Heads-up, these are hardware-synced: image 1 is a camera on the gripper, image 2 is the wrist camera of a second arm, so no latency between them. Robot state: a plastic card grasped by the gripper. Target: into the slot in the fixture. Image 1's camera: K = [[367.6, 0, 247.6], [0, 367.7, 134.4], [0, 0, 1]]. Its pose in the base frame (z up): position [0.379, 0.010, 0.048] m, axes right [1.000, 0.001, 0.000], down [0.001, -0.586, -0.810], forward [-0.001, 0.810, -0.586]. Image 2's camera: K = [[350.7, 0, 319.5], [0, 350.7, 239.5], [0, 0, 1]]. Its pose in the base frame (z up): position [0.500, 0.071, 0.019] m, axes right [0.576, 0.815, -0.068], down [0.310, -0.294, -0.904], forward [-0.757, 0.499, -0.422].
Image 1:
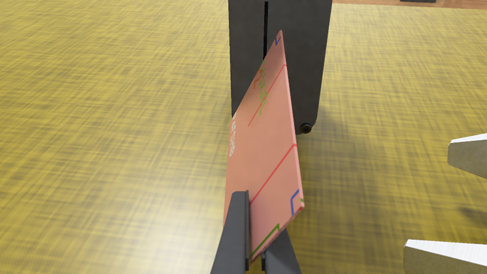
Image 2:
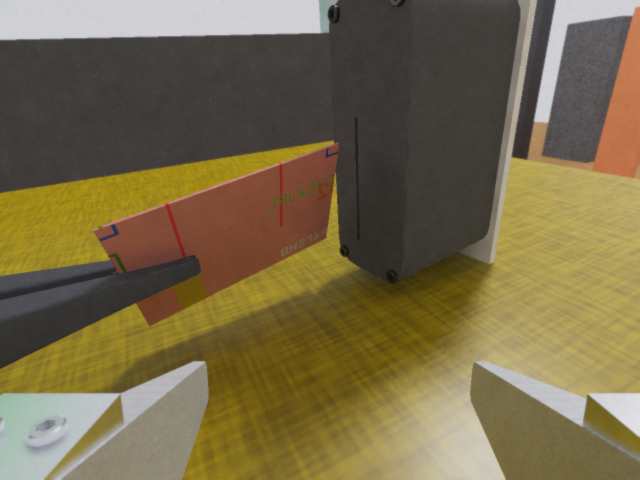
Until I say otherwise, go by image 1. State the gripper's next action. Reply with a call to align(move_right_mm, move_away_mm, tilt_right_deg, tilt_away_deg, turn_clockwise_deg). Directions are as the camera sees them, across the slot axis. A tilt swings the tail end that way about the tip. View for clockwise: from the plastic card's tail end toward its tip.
align(5.7, -4.2, 1, -7, -24)
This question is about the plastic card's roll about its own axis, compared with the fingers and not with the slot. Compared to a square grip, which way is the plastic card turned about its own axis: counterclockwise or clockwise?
Clockwise
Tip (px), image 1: (253, 81)
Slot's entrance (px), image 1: (264, 61)
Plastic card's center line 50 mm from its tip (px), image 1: (253, 164)
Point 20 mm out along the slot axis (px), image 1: (266, 82)
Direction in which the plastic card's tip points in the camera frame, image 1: [0.01, -0.68, 0.73]
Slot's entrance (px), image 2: (357, 183)
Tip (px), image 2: (331, 196)
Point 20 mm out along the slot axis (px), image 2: (320, 194)
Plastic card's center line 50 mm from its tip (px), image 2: (226, 242)
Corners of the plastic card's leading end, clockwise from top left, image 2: (337, 145), (339, 146), (326, 236), (325, 235)
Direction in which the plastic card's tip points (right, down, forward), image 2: [0.80, -0.40, 0.44]
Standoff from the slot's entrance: 10 mm
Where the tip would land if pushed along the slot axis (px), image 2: (349, 191)
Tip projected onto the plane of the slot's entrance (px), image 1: (253, 70)
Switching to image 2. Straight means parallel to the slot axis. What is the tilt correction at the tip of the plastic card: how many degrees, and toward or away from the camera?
2.9° away from the camera
